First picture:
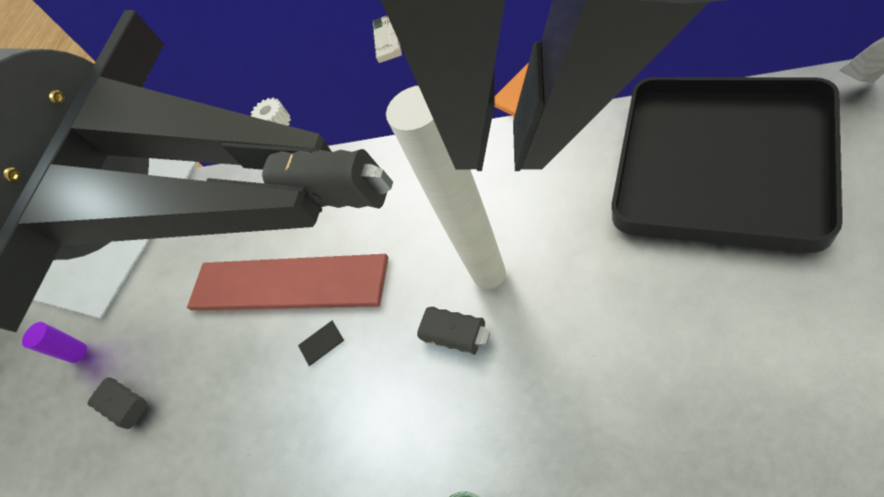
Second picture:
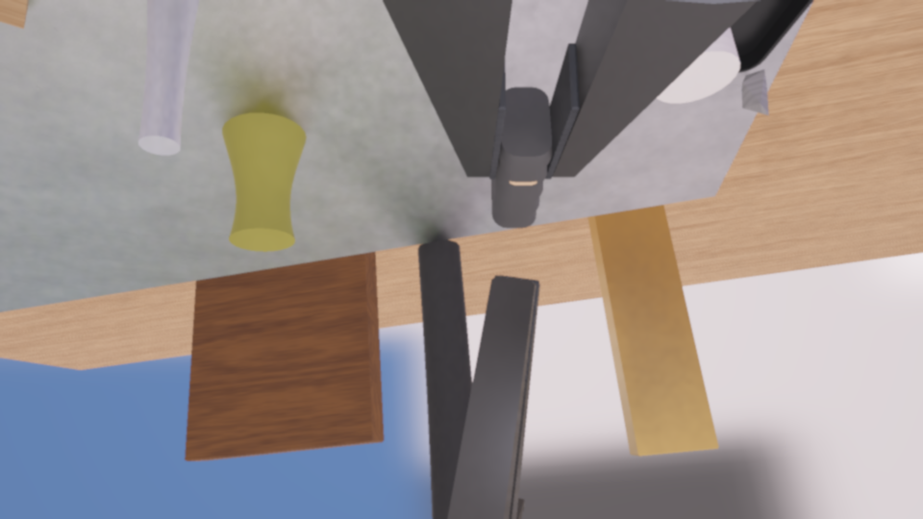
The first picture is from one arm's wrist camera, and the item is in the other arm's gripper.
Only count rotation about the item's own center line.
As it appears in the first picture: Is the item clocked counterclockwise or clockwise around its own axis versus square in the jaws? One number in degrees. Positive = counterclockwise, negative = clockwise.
0.0
